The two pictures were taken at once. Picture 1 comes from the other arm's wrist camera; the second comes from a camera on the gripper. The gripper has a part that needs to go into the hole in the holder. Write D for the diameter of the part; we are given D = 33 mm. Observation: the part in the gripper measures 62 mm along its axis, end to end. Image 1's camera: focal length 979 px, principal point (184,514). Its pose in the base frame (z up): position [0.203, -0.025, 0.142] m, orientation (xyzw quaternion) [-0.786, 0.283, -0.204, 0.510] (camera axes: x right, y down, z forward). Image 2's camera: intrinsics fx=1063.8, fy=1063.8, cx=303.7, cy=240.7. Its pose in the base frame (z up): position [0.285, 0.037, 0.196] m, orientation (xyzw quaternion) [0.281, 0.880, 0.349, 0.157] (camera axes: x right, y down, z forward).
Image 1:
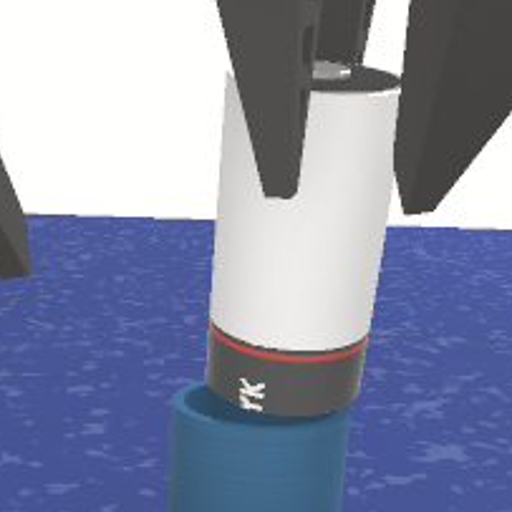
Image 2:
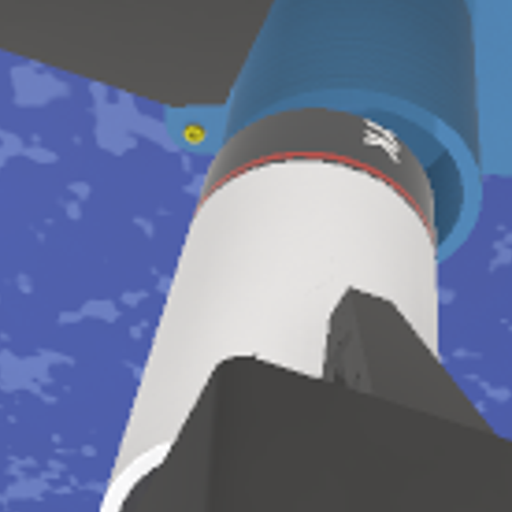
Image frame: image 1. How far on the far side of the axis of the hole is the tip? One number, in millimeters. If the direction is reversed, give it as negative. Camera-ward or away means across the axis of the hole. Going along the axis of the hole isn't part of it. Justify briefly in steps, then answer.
Image 1: tip at (282,380), hole at (260,401)
Image 2: tip at (317,210), hole at (347,196)
Let g be the gap along the axis, d the offset away from image 1's camera, and s the offset to the right in image 1
s ≈ 4.3 mm
In image 1 it looks 4.7 mm out along the axis: 0.96 g + 0.29 d = 4.7
In image 2 it looks 2.3 mm out along the axis: 0.67 g + 0.73 d - 0.1 s = 2.3
Solving: g = 5.2 mm, d = -1.0 mm
Answer: -1.0
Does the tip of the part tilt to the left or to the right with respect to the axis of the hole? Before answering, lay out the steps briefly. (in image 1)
Tip at (282,380)
50 mm back along its center line: (310,137)
If it were straight, that would be at (300,131)
The difference has a component of 9.3 px to the right
At about 5.28 px/mm, that's 9.3 / 5.28 = 1.8 mm
Its tail end leans asin(1.8 / 50) = 2° that way, so its tip points to the left
Answer: left
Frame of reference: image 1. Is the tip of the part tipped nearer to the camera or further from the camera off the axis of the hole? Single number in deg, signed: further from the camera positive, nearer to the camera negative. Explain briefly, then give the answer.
If it were straight, the part would be seen about 75° from end-on
It's seen about 64° from end-on
Its tail end leans 75 - 64 = 11° nearer to the camera, so its tip points further from the camera
Answer: 11
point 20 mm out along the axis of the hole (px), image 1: (266,310)
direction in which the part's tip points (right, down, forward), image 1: [-0.05, 0.83, 0.56]
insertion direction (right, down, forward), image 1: [-0.03, 0.92, 0.40]
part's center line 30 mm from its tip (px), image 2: (298,346)
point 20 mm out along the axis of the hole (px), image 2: (339,297)
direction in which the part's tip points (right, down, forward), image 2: [0.09, -0.56, 0.82]
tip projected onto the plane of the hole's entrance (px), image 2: (320,186)
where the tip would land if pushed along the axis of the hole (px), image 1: (280,404)
